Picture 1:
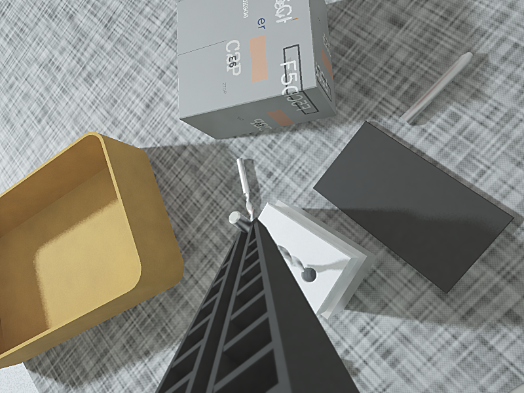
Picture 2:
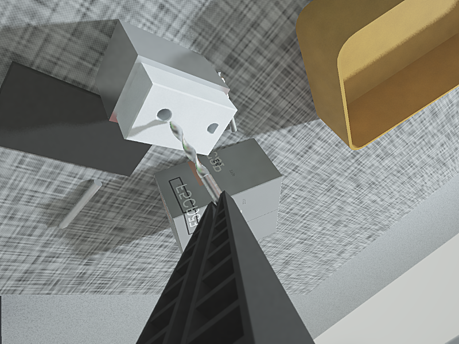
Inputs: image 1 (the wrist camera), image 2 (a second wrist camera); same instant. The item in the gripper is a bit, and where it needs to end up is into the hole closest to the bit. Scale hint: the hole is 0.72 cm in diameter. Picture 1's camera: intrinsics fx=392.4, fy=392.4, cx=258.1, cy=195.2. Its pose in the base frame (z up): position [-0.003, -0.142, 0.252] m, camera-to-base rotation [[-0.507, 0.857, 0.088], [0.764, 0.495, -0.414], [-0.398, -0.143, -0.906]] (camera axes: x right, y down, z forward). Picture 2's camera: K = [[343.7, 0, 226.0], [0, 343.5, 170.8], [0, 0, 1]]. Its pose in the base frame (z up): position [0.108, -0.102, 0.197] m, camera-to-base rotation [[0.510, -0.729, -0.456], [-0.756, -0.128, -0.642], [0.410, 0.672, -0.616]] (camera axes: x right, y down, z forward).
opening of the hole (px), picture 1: (309, 274)
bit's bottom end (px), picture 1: (301, 267)
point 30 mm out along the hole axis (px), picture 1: (289, 277)
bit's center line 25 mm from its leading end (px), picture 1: (277, 249)
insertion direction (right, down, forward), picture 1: [0.40, 0.14, 0.91]
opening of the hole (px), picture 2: (164, 115)
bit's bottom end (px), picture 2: (172, 122)
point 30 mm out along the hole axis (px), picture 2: (184, 154)
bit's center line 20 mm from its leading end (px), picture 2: (192, 154)
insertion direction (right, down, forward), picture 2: [-0.41, -0.67, 0.62]
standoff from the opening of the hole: 2.8 mm
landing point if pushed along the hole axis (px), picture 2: (170, 119)
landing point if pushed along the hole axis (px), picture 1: (303, 267)
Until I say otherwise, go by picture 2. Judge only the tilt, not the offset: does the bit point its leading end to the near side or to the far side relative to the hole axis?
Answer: near side
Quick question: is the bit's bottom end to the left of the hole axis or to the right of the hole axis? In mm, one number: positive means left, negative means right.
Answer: -1.9
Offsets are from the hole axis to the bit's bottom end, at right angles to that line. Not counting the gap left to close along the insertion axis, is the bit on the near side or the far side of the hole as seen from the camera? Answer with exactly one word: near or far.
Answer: far
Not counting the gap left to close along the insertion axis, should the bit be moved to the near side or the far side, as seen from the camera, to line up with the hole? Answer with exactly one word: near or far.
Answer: near
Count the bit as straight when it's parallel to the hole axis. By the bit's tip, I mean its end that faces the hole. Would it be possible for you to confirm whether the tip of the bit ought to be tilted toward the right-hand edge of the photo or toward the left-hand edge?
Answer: It ought to be tilted toward the right-hand edge.
